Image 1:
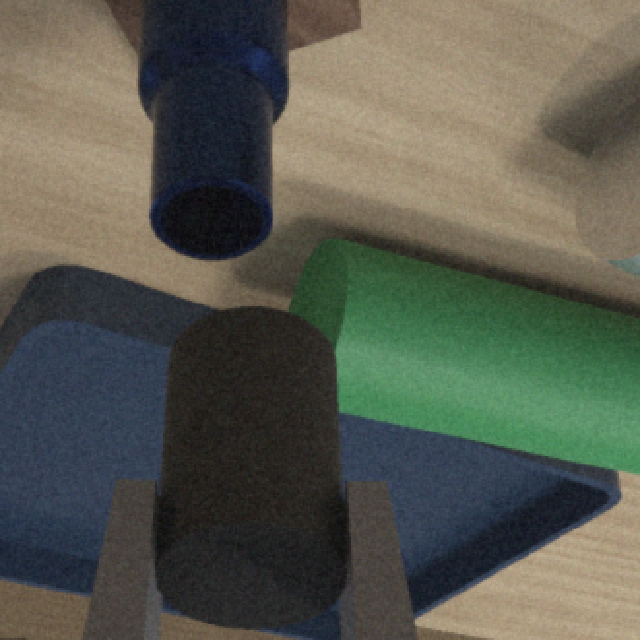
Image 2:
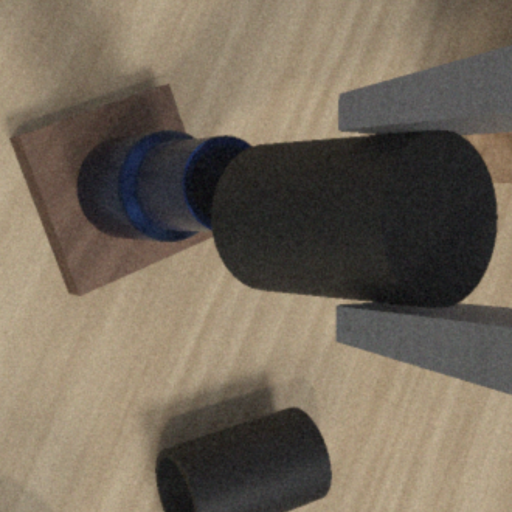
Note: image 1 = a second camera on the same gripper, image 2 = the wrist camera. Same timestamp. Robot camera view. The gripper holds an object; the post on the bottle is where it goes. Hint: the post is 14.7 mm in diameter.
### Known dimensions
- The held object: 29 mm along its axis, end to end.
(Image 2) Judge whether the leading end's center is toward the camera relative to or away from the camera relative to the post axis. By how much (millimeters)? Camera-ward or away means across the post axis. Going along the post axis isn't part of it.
Toward, 3.4 mm
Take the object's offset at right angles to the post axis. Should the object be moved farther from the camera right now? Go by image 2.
Yes
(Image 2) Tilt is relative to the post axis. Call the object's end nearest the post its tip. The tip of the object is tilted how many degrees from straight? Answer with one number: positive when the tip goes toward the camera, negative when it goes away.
+10°
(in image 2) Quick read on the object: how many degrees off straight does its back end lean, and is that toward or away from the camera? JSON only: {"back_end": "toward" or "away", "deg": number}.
{"back_end": "away", "deg": 10}
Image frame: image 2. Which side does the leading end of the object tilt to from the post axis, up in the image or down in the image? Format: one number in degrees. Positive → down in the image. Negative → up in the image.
0
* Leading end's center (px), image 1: (252, 367)
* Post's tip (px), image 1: (211, 222)
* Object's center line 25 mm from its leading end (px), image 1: (251, 544)
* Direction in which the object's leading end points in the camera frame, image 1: [0.00, -0.83, 0.56]
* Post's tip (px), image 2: (227, 184)
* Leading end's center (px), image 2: (268, 217)
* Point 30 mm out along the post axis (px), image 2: (339, 180)
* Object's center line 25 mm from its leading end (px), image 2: (411, 218)
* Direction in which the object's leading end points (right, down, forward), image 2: [-0.64, -0.02, 0.77]
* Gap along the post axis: 18.3 mm
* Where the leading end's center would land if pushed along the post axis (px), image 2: (207, 215)
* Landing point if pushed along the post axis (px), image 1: (251, 240)
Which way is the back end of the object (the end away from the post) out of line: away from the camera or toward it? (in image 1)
Toward it
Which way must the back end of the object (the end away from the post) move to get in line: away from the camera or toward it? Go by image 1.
Away from the camera
